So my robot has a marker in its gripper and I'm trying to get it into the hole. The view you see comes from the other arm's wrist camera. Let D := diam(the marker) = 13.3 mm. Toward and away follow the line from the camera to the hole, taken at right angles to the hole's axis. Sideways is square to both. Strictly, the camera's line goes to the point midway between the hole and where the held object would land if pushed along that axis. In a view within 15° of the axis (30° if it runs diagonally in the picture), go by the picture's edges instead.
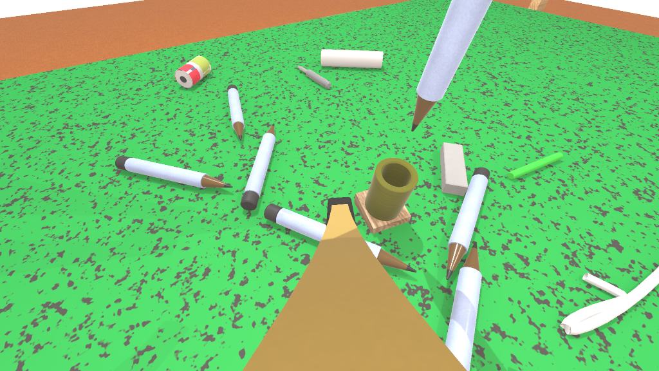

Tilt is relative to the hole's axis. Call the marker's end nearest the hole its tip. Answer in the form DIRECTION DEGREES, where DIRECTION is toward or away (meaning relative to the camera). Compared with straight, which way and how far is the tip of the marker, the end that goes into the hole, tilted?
away 2
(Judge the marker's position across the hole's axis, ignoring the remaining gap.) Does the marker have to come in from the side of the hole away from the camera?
Yes
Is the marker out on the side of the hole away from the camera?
Yes
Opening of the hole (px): (396, 173)
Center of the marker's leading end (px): (412, 130)
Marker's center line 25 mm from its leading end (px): (428, 95)
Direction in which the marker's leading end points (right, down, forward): [-0.06, 0.53, 0.84]
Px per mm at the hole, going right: 1.5
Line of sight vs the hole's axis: 40 degrees
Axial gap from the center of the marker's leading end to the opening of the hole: 35.2 mm
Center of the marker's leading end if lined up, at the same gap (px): (413, 137)
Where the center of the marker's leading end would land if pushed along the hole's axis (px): (396, 167)
